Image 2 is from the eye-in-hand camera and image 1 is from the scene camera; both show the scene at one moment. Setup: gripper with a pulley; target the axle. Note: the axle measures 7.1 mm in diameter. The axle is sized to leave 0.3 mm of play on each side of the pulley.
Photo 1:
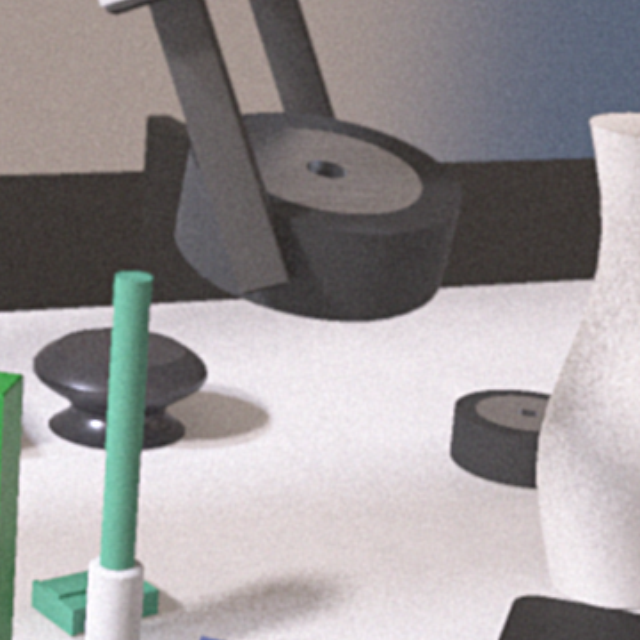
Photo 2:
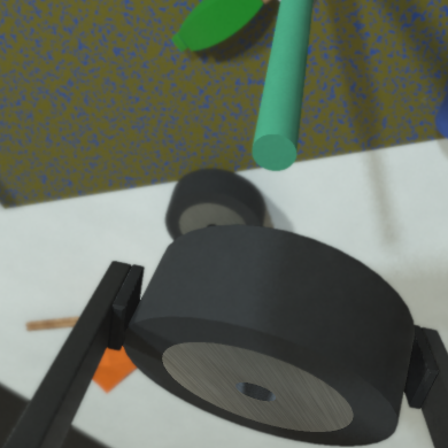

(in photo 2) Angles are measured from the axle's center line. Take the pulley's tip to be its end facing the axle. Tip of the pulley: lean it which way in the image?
Left

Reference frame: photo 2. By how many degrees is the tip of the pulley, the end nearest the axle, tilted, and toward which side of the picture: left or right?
11° to the right

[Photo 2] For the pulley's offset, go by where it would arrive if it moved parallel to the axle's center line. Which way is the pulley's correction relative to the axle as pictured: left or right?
Left

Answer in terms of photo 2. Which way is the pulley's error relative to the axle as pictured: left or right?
Right

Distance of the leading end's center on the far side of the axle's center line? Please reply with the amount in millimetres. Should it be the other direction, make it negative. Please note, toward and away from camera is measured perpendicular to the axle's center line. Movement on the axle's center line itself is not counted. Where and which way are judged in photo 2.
32

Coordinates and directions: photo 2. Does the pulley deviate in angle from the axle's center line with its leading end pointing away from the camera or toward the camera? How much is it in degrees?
toward, 8 degrees
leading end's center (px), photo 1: (307, 256)
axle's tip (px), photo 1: (133, 276)
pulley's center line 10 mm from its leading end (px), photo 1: (317, 210)
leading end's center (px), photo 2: (284, 307)
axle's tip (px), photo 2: (274, 153)
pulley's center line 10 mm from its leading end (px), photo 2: (269, 350)
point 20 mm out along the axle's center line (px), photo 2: (260, 246)
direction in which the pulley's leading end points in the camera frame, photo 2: [0.29, -0.82, 0.49]
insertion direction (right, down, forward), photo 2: [0.09, -0.79, 0.61]
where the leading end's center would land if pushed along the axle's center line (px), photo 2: (286, 284)
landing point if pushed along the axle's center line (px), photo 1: (304, 286)

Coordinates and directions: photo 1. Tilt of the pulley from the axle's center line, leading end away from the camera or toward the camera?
away

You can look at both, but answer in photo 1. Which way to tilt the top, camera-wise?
Away from the camera.

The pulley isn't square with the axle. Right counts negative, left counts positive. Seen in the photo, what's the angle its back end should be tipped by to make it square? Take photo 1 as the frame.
6°

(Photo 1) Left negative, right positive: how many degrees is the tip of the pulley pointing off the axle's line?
-6°
